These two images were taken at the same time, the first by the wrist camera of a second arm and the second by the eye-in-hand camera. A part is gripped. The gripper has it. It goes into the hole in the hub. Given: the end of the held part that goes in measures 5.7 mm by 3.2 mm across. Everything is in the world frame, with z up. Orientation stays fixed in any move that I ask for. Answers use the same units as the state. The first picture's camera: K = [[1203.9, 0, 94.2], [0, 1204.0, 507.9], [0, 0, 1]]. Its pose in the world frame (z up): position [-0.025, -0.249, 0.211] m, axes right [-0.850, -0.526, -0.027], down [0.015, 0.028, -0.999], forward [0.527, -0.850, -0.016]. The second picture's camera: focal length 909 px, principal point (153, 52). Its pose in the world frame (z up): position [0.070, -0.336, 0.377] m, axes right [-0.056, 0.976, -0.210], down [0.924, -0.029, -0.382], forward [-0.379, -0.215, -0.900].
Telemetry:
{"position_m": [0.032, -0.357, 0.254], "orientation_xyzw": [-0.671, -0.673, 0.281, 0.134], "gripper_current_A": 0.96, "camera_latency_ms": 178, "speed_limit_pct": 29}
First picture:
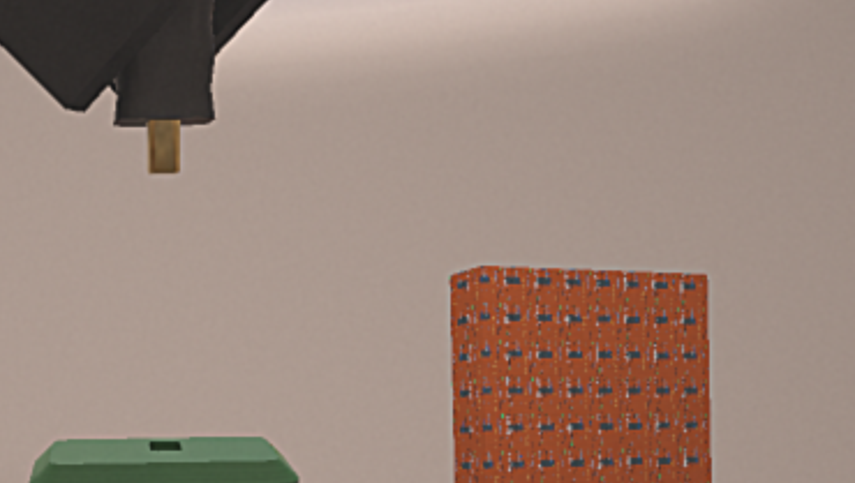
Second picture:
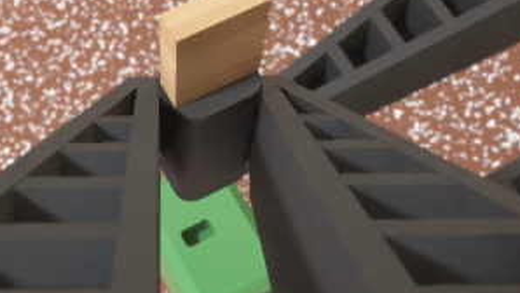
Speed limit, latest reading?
29%

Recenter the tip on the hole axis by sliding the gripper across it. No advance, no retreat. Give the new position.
[0.032, -0.357, 0.254]
